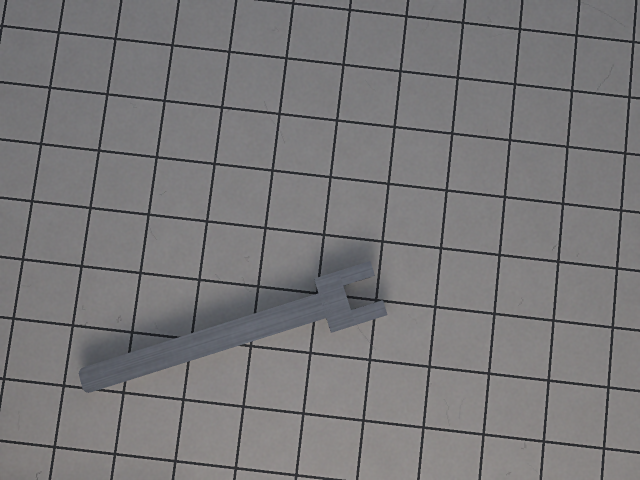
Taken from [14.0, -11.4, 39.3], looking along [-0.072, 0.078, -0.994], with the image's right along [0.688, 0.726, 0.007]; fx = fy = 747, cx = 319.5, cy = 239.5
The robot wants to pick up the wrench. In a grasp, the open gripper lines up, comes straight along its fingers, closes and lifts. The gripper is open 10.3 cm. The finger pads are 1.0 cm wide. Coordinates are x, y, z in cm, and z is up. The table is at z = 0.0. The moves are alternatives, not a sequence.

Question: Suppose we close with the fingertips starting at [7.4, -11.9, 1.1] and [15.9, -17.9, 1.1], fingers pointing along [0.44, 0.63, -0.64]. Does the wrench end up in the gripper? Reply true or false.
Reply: false

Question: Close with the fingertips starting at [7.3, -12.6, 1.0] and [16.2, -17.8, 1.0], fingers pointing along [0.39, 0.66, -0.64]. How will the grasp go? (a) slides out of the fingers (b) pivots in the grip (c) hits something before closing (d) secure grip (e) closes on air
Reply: d

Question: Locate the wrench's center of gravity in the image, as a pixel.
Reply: [245, 330]
